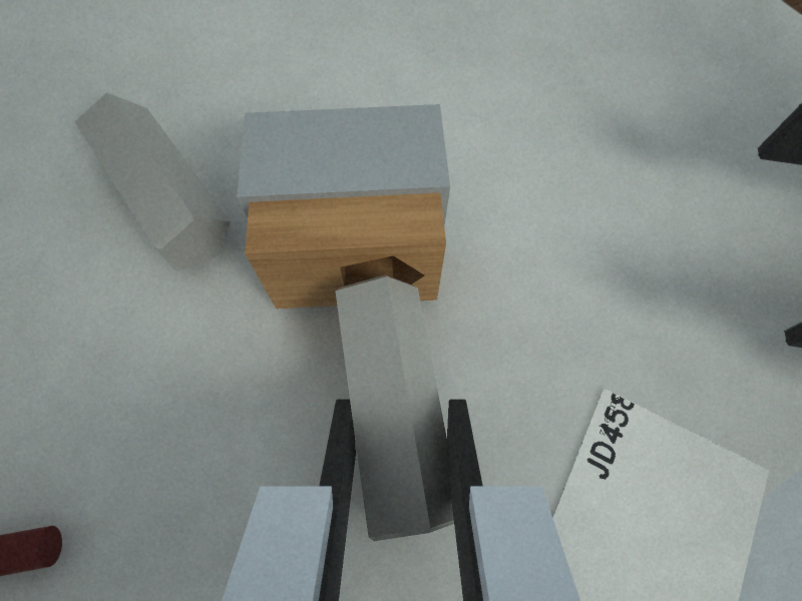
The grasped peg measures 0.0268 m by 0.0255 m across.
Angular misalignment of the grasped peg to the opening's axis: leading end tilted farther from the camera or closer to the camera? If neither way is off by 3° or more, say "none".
closer

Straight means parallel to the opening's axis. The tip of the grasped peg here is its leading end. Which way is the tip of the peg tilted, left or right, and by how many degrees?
Left, 6.2 degrees

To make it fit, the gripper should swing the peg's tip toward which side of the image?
Right
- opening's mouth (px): [379, 278]
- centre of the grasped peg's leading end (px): [373, 291]
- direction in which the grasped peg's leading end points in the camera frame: [-0.17, -0.93, 0.33]
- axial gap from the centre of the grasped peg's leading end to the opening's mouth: 4.2 mm
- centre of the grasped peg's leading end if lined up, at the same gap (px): [380, 289]
